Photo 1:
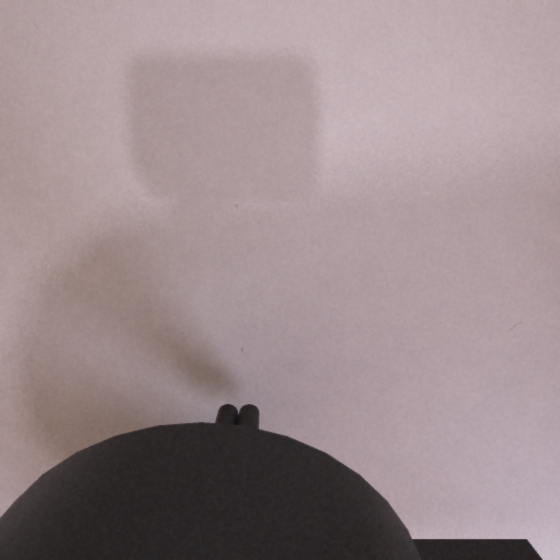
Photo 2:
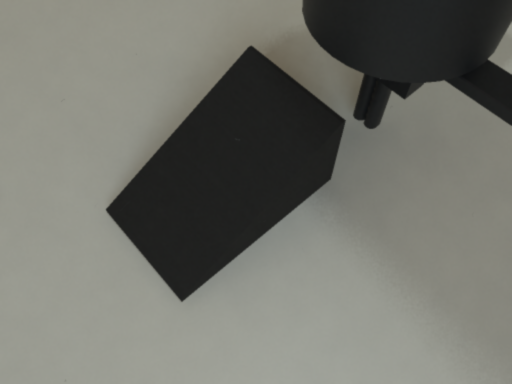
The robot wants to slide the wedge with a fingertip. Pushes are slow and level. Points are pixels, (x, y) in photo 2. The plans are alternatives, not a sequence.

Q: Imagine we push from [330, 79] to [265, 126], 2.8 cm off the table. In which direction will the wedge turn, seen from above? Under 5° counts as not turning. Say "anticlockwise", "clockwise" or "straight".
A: straight

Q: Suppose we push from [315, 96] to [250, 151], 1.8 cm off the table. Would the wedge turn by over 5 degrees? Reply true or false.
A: false

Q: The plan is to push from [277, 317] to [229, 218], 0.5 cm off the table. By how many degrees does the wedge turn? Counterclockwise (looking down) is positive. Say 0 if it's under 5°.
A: -15

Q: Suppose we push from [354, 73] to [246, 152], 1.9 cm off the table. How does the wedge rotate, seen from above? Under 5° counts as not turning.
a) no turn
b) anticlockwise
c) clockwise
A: a

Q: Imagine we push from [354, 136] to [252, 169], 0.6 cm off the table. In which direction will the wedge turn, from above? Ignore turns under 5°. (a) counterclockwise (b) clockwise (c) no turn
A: c

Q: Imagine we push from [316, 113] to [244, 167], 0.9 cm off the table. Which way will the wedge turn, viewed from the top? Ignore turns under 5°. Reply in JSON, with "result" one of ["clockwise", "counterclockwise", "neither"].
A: {"result": "neither"}
